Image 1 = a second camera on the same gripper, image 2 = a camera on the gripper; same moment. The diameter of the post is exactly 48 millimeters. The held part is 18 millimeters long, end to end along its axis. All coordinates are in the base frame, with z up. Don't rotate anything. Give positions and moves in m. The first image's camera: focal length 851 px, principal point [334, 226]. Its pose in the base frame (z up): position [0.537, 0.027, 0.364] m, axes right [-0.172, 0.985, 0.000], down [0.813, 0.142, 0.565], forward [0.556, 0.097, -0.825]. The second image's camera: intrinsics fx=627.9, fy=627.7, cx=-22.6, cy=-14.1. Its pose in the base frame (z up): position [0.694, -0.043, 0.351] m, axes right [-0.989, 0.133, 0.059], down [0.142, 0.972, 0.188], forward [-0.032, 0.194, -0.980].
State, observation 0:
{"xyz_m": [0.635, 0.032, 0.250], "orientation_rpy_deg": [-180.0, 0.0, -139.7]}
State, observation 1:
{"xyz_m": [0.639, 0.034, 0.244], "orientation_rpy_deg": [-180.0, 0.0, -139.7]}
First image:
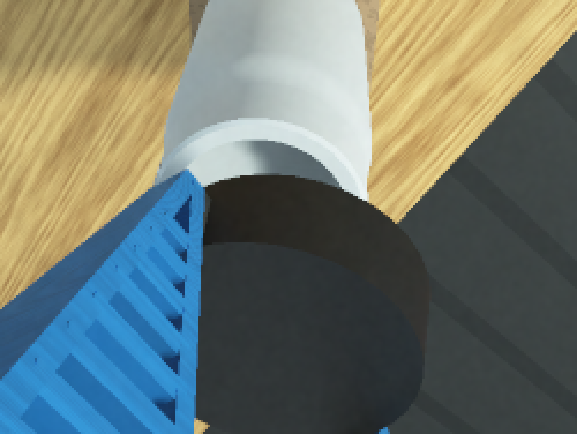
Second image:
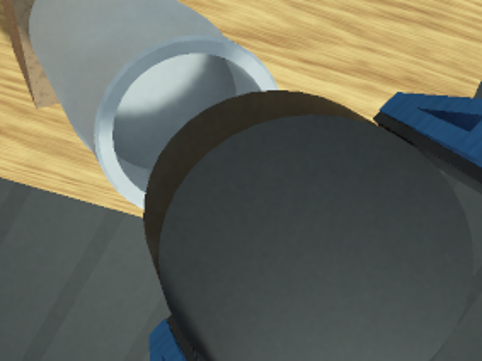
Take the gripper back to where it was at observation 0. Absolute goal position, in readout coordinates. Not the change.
[0.635, 0.032, 0.250]

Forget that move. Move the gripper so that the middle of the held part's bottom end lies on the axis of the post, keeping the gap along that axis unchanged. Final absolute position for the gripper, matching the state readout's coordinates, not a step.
[0.645, 0.027, 0.244]
